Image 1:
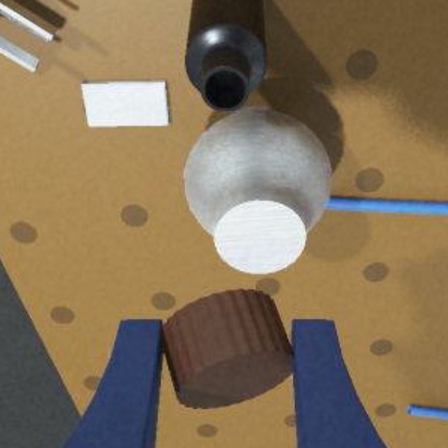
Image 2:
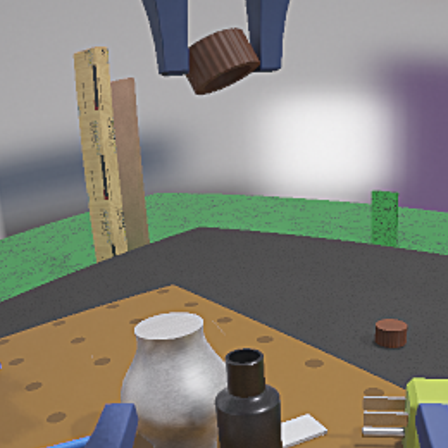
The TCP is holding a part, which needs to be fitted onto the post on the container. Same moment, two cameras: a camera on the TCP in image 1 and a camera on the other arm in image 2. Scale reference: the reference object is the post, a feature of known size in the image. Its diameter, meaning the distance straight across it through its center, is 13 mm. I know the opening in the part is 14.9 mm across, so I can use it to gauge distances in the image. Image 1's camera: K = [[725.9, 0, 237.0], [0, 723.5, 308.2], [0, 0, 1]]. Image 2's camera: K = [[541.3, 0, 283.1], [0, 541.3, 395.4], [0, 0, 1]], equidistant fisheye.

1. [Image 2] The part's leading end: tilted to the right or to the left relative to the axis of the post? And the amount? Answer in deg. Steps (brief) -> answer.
Leading end at [227, 78]
10 mm back along its center line: [212, 50]
If it were straight, that would be at [226, 45]
The difference has a component of 13.8 px to the left
At about 3.52 px/mm, that's 13.8 / 3.52 = 3.9 mm
Its rear end leans asin(3.9 / 10) = 23° that way, so its leading end points to the right
So: right, 23°

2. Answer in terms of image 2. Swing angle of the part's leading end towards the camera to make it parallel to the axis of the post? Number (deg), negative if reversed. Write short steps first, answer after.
If it were straight, the part would be seen about 94° from end-on
It's seen about 104° from end-on
Its rear end leans 104 - 94 = 10° further from the camera, so its leading end points nearer to the camera
So: -10

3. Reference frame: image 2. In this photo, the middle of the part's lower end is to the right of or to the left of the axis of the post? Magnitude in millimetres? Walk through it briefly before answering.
Leading end at [227, 78], post at [244, 356]
Gap along the axis ≈ 89.0 mm
Pushed straight on, it lands at [244, 356]
Its miss has a component of 0.7 px to the right
Scale that way ≈ 3.0 px/mm
Offset = 0.7 / 3.0 = 0.2 mm
So: right, 0.2 mm
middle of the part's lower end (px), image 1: [217, 322]
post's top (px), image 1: [225, 90]
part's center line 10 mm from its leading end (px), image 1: [234, 373]
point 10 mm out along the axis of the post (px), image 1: [224, 107]
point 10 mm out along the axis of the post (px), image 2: [242, 328]
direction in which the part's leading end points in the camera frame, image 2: [0.44, 0.84, 0.33]
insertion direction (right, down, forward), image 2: [0.03, 0.87, 0.50]
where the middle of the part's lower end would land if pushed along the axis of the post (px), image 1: [224, 88]
